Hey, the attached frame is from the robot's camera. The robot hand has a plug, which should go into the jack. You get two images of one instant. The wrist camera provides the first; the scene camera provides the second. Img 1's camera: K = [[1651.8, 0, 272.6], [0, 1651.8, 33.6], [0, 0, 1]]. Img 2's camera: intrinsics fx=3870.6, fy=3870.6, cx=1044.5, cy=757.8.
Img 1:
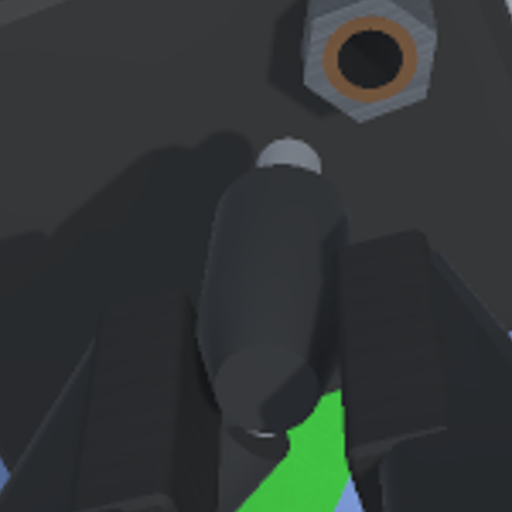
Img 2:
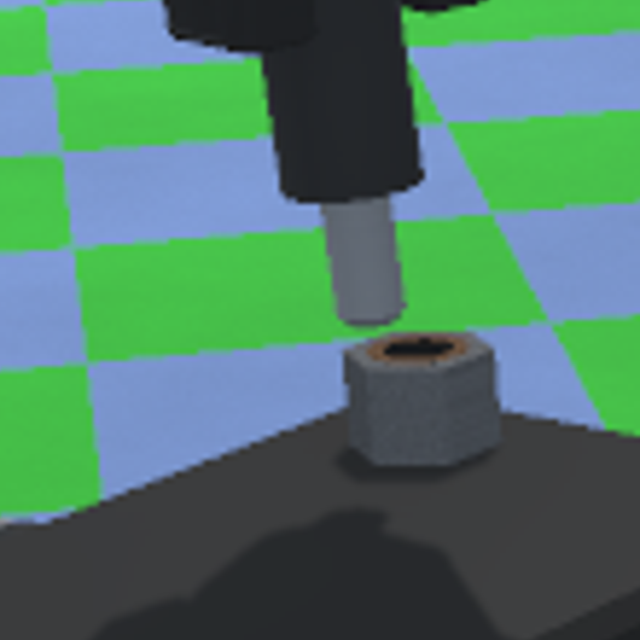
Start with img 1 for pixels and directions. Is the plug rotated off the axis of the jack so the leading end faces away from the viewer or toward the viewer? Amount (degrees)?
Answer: Away, 2°
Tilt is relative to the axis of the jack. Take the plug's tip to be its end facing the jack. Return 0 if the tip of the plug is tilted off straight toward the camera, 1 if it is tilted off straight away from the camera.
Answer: 1
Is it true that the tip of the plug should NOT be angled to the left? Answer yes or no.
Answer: no
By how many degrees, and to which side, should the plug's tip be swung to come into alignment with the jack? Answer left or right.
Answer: 3 degrees, left
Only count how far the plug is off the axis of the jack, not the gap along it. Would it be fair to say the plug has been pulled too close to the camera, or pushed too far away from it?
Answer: pushed
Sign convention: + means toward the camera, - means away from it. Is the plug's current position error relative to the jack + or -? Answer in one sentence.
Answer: The error is -.
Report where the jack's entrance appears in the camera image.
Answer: [370, 59]
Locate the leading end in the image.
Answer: [289, 162]
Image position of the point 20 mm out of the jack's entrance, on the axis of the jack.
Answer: [382, 170]
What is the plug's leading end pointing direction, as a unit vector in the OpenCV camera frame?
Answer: [0.05, -0.39, 0.92]
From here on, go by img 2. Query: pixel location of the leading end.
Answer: [372, 321]
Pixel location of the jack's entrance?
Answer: [418, 349]
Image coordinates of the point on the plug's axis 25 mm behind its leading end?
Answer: [326, 6]
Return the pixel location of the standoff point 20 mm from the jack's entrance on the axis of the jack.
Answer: [398, 107]
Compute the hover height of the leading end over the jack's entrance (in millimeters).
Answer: 5 mm
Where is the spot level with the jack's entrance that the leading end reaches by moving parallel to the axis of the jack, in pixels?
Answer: [378, 386]
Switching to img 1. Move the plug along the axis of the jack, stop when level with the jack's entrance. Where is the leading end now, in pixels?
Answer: [289, 134]
